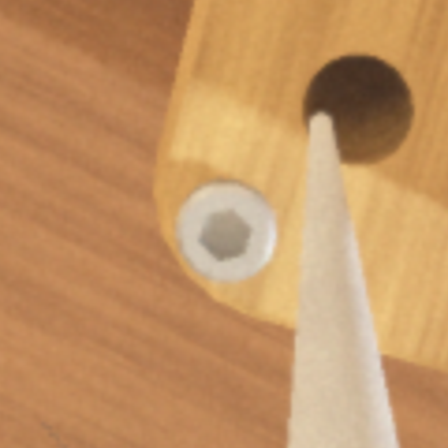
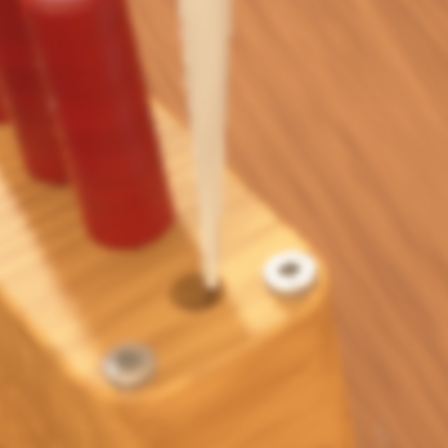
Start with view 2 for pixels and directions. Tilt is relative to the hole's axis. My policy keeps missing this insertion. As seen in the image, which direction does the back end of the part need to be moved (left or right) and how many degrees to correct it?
Left, 10 degrees

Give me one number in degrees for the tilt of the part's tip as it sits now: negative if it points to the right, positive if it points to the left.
+10°

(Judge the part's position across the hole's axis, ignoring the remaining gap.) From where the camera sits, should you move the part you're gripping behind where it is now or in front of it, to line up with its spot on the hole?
Behind

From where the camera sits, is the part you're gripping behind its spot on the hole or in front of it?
In front

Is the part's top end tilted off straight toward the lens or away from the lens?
Away from the lens, 12 degrees.

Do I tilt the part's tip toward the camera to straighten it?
No.

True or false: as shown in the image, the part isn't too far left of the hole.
True

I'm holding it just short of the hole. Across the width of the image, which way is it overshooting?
To the right.
